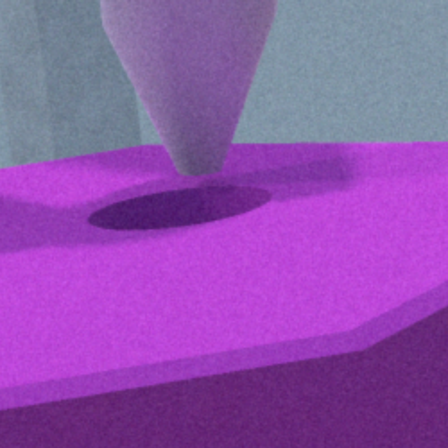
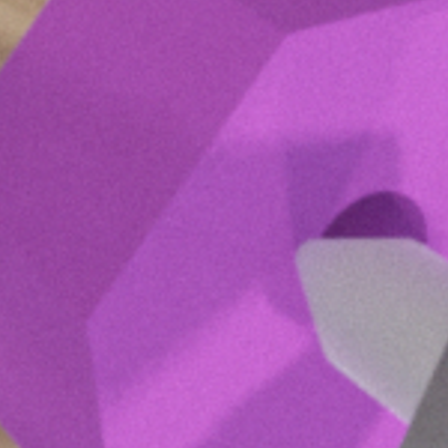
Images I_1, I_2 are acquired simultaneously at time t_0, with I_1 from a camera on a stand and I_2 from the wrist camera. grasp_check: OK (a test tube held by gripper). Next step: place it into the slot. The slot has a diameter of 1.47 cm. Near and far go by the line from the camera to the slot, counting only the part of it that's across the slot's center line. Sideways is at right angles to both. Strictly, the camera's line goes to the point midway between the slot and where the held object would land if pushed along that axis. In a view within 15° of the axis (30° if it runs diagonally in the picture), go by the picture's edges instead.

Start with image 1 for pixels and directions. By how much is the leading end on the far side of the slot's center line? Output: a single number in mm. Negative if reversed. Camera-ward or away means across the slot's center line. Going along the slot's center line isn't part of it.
8.3

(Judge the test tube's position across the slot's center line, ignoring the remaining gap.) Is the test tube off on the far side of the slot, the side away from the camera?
Yes

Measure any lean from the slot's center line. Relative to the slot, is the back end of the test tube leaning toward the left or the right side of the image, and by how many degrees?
Toward the right side, 3 degrees

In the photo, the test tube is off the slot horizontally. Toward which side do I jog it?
The left side

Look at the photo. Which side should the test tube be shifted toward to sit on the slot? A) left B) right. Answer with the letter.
A

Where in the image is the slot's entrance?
x=179, y=207

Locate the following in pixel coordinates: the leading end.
x=200, y=171

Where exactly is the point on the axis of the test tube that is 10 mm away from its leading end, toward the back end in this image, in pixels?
x=191, y=49

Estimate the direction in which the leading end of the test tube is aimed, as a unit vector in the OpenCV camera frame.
[0.10, 0.96, 0.25]

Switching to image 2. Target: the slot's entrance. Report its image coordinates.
x=370, y=255

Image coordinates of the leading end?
x=310, y=255

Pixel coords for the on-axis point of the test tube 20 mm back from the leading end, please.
x=428, y=341

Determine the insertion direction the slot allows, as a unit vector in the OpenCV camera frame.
[-0.62, -0.48, 0.62]

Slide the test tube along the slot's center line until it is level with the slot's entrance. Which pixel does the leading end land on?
x=305, y=251

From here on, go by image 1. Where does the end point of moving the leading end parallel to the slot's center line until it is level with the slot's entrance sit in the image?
x=201, y=184
